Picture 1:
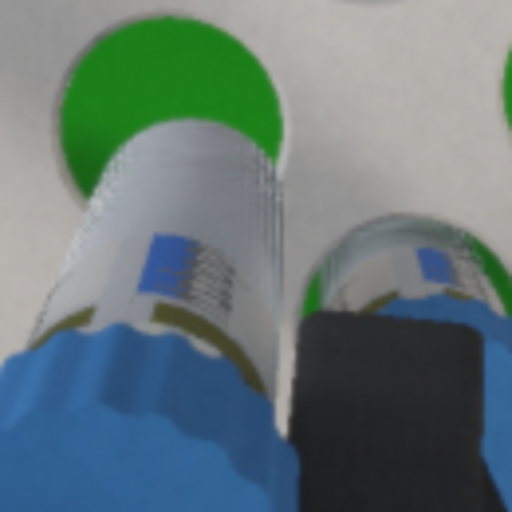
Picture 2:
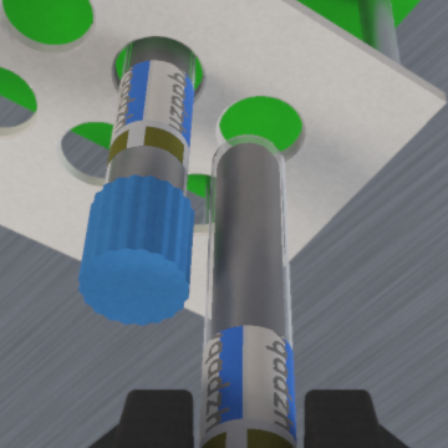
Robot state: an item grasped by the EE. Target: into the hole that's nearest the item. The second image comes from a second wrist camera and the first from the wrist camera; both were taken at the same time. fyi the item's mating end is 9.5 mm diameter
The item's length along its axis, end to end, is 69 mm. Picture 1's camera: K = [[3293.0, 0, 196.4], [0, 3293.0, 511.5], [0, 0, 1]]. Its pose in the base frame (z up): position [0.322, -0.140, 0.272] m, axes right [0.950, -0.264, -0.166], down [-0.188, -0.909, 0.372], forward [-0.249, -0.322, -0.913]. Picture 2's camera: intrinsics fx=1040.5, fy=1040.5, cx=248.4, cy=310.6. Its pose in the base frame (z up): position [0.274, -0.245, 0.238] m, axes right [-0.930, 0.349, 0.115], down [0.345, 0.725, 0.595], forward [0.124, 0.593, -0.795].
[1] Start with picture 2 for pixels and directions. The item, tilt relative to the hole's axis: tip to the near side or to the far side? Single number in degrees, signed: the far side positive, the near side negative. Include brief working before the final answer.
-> If it were straight, the item would be seen about 39° from end-on
It's seen about 37° from end-on
Its back end leans 39 - 37 = 2° to the near side, so its tip points to the far side
=> +2
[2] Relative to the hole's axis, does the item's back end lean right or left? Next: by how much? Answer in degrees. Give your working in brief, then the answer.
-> Tip at (248, 162)
30 mm back along its center line: (248, 328)
If it were straight, that would be at (245, 336)
The difference has a component of 2.4 px right
At about 9.1 px/mm, that's 2.4 / 9.1 = 0.3 mm
Its back end leans asin(0.3 / 30) = 1° that way, so its tip points left
=> 1° right
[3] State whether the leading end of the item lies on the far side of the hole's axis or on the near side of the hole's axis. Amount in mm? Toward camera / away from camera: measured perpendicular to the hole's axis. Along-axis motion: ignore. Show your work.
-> Tip at (248, 162), hole at (260, 132)
Gap along the axis ≈ 9.9 mm
Pushed straight in, it lands at (248, 115)
Its miss has a component of 17.0 px to the near side
Scale that way ≈ 5.89 px/mm
Offset = 17.0 / 5.89 = 2.9 mm
=> 2.9 mm to the near side
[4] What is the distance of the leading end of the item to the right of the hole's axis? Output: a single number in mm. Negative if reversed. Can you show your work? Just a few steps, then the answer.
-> Tip at (248, 162), hole at (260, 132)
Gap along the axis ≈ 9.9 mm
Pushed straight in, it lands at (248, 115)
Its miss has a component of 12.1 px left
Scale that way ≈ 7.28 px/mm
Offset = 12.1 / 7.28 = 1.7 mm
=> -1.7
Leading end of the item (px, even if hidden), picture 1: (191, 213)
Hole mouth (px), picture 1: (170, 131)
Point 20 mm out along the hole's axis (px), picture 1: (155, 173)
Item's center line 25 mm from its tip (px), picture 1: (167, 310)
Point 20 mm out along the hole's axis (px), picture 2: (260, 231)
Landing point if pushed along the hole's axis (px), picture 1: (196, 189)
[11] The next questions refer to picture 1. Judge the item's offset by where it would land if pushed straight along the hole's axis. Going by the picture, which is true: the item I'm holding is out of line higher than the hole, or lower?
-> lower
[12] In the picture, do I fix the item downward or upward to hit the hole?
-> Fix it upward in the picture.
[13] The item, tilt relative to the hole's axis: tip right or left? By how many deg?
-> 1° right
